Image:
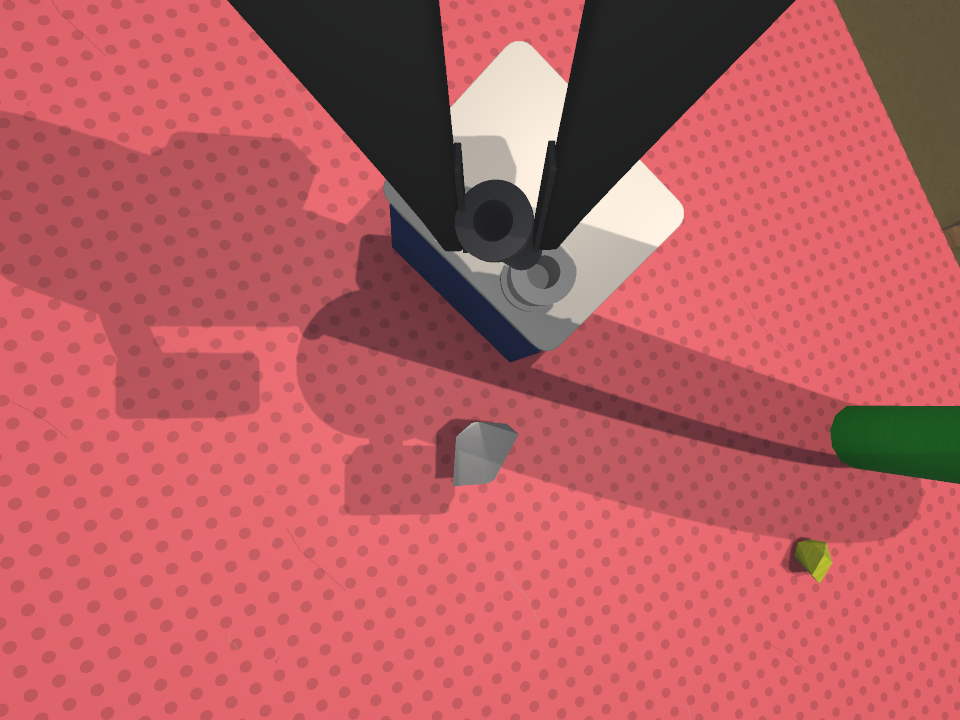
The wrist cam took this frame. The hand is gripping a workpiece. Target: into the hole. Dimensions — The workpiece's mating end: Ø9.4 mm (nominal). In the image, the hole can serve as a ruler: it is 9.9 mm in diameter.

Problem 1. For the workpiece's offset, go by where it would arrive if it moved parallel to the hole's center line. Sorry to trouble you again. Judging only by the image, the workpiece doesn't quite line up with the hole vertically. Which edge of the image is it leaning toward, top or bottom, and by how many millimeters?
Top, 2 mm

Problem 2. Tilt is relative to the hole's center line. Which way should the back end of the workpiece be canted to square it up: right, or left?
It should be canted right.

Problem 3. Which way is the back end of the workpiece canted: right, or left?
It's canted left.

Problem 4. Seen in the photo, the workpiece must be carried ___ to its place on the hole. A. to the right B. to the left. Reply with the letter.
A
